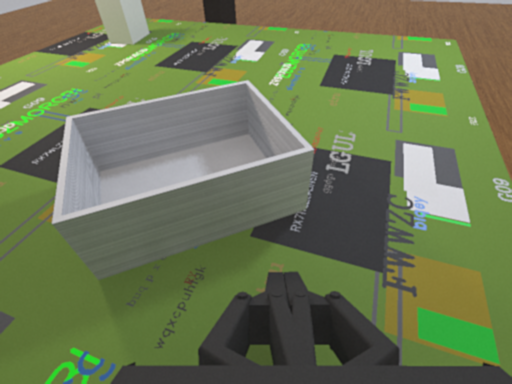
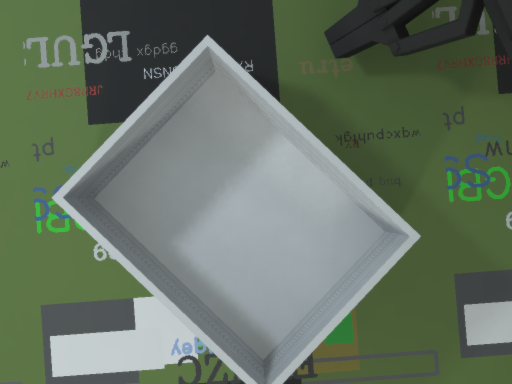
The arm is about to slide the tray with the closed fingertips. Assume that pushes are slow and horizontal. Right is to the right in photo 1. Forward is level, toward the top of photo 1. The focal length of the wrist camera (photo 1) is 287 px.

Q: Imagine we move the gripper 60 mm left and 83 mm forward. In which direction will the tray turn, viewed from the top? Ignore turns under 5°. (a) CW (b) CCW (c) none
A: c
